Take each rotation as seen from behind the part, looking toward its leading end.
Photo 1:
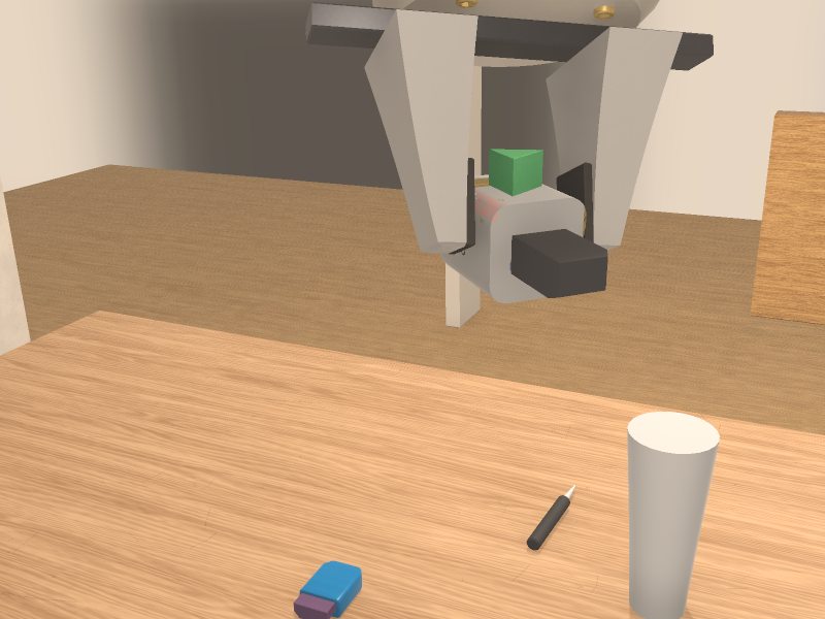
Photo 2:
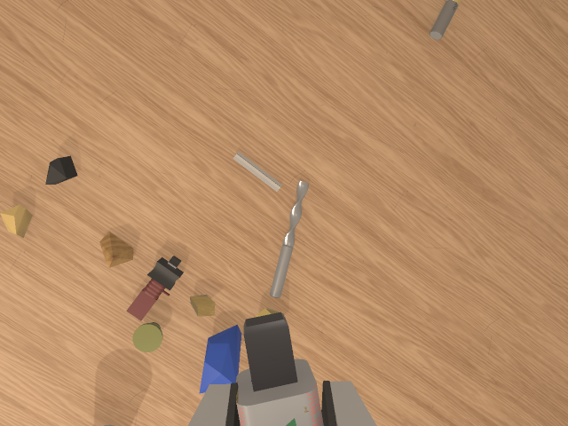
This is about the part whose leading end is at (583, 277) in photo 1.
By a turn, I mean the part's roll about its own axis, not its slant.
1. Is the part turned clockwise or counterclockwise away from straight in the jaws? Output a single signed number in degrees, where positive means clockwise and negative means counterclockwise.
6
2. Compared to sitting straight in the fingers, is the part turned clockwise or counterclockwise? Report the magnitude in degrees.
clockwise, 6°
